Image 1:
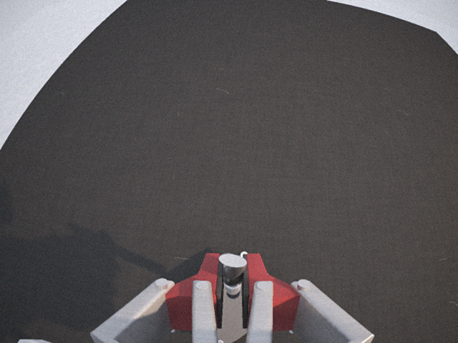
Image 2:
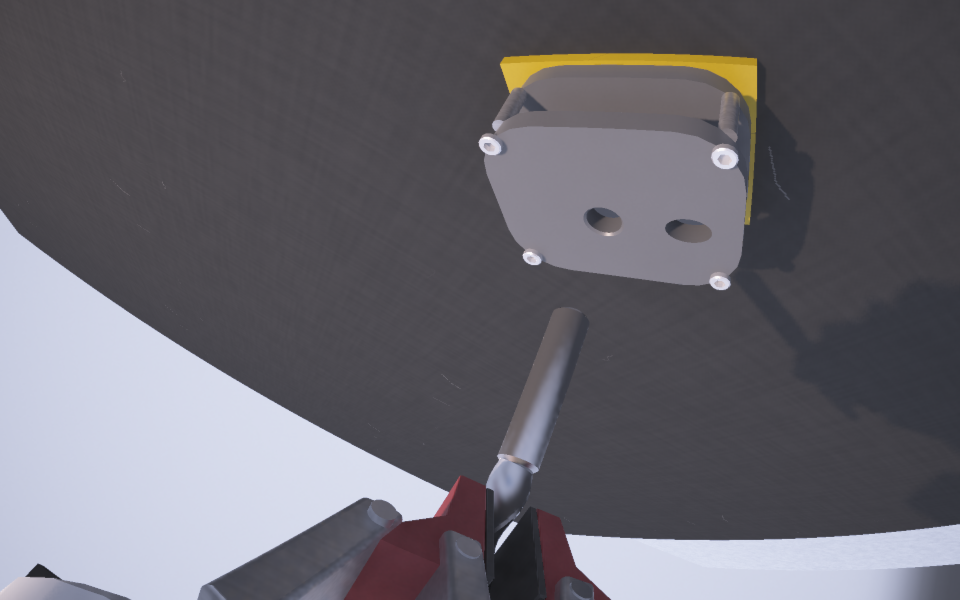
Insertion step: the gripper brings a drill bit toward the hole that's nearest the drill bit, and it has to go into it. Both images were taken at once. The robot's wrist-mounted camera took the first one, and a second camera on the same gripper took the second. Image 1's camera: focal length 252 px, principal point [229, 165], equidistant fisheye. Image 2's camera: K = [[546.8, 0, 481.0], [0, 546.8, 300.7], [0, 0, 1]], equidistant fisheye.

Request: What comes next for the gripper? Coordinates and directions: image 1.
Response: It's lined up and straight, so push it straight in.
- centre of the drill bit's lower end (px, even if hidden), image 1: [232, 288]
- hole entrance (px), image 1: [232, 292]
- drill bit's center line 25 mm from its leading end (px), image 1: [232, 283]
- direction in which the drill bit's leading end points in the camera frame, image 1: [0.01, 0.56, 0.83]
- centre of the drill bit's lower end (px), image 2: [572, 315]
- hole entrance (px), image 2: [603, 222]
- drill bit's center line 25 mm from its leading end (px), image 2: [540, 404]
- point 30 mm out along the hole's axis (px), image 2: [574, 308]
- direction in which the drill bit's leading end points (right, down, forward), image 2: [0.37, -0.81, 0.46]
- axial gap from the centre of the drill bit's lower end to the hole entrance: 32 mm
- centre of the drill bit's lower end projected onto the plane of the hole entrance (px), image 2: [603, 222]
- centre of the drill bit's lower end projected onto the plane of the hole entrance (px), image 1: [232, 292]
